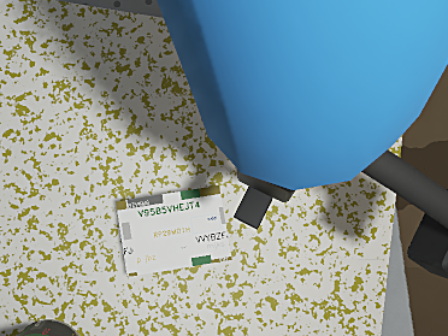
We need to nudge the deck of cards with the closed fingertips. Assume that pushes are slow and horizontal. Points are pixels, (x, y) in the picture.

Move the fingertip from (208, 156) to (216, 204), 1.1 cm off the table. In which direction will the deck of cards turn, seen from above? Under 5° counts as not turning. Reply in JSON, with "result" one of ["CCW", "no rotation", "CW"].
{"result": "CW"}
